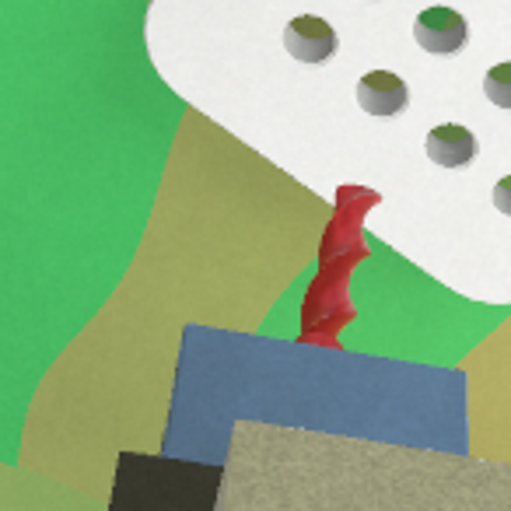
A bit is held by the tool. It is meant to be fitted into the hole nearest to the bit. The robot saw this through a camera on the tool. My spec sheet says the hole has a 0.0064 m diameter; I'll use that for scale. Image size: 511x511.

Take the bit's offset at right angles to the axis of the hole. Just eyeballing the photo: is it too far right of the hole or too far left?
It's too far left.

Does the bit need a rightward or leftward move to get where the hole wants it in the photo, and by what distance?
Rightward, 1.0 mm

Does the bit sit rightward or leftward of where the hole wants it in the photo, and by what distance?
Leftward, 1.0 mm

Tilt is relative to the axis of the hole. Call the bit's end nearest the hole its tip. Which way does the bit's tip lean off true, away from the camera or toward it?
Away

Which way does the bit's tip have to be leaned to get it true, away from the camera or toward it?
Toward

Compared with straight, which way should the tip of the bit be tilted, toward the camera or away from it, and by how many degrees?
Toward the camera, 8°

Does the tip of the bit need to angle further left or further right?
Further left

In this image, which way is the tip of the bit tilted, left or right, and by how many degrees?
Right, 3 degrees

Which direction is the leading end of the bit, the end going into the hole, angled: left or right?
right

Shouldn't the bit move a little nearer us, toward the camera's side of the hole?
Yes

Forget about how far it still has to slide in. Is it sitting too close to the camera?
No
